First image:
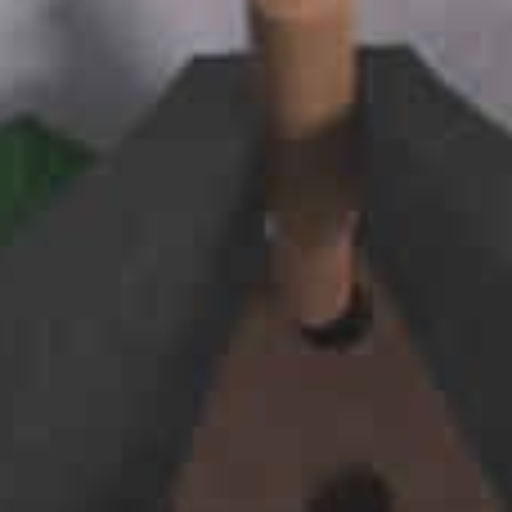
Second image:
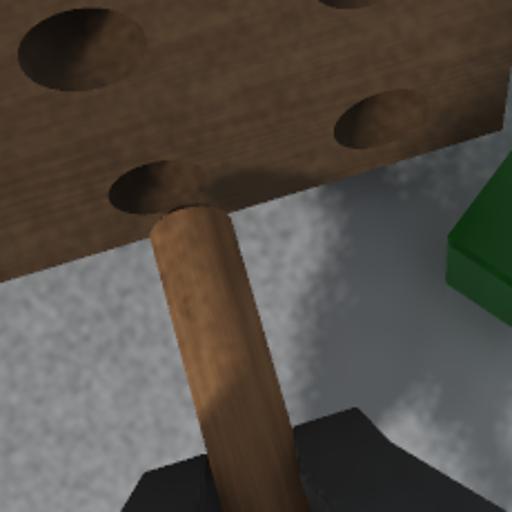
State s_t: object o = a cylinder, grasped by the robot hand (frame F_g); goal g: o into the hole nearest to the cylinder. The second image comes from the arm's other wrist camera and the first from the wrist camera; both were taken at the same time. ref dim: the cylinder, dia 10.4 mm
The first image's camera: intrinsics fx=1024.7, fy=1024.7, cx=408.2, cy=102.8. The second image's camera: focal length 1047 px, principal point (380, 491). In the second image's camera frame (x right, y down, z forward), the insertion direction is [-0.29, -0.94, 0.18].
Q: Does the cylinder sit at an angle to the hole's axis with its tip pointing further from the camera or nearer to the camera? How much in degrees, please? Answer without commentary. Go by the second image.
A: Further, 5°
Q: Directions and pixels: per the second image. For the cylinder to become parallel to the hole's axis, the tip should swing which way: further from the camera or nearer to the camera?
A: Nearer
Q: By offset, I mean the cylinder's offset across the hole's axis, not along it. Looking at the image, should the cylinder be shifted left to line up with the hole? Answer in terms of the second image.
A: Yes
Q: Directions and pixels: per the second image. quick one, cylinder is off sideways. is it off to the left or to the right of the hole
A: to the right
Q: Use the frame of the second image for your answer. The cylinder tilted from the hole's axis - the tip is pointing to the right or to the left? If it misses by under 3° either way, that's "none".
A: none
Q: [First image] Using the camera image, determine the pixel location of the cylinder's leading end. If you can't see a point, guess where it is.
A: (315, 297)
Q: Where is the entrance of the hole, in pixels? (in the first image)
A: (332, 313)
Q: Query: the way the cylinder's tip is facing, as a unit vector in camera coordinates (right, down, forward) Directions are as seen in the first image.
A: [-0.05, 0.57, 0.82]
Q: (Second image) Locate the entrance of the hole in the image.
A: (158, 188)
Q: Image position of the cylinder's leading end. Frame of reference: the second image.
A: (188, 220)
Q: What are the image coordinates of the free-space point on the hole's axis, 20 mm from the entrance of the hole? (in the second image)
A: (199, 333)
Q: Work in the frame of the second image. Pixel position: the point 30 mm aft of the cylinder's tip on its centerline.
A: (249, 438)
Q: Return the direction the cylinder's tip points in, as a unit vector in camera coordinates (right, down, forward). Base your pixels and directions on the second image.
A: [-0.29, -0.92, 0.26]
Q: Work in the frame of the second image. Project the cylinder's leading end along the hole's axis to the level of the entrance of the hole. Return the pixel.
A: (177, 183)
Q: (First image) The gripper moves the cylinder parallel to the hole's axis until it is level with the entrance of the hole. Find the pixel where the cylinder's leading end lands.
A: (316, 314)
